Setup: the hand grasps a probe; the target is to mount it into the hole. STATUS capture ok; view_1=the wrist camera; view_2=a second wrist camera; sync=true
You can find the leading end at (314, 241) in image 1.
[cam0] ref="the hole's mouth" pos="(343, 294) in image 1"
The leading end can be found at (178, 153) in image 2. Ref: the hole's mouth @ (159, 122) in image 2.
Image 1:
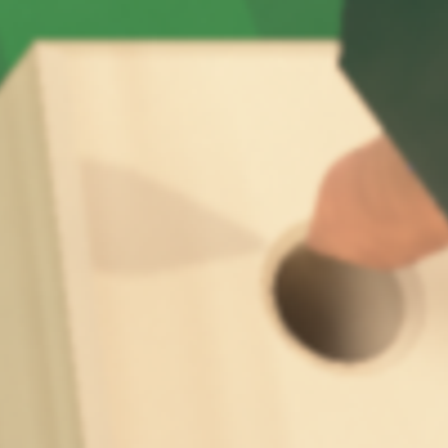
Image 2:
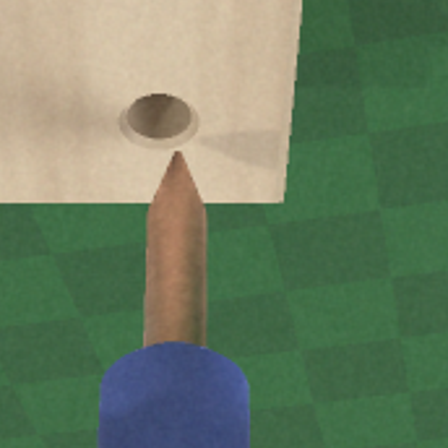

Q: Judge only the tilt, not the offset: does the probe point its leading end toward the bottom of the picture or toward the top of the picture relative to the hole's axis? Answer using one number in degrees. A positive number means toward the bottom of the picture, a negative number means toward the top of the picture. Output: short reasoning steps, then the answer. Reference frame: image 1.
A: Leading end at (314, 241)
10 mm back along its center line: (387, 204)
If it were straight, that would be at (382, 186)
The difference has a component of 18.3 px toward the bottom of the picture
At about 20.54 px/mm, that's 18.3 / 20.54 = 0.9 mm
Its back end leans asin(0.9 / 10) = 5° that way, so its leading end points toward the top of the picture
Answer: -5
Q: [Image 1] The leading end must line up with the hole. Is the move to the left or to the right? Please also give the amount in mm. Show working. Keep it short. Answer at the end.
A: Leading end at (314, 241), hole at (343, 294)
Gap along the axis ≈ 2.4 mm
Pushed straight in, it lands at (299, 254)
Its miss has a component of 38.3 px to the left
Scale that way ≈ 19.45 px/mm
Offset = 38.3 / 19.45 = 2.0 mm
Answer: 2.0 mm right
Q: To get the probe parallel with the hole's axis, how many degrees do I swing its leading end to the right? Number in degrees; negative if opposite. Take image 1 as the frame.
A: +1
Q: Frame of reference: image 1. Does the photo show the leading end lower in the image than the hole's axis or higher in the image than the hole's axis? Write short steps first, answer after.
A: Leading end at (314, 241), hole at (343, 294)
Gap along the axis ≈ 2.4 mm
Pushed straight in, it lands at (299, 254)
Its miss has a component of 41.1 px toward the top of the picture
Scale that way ≈ 19.35 px/mm
Offset = 41.1 / 19.35 = 2.1 mm
Answer: Higher
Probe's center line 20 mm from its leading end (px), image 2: (175, 296)
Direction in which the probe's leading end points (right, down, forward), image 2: [0.01, -0.78, 0.63]
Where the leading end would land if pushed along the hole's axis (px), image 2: (177, 136)
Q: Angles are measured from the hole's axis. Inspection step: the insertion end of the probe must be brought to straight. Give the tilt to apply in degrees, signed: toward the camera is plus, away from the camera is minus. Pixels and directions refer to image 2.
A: 5°
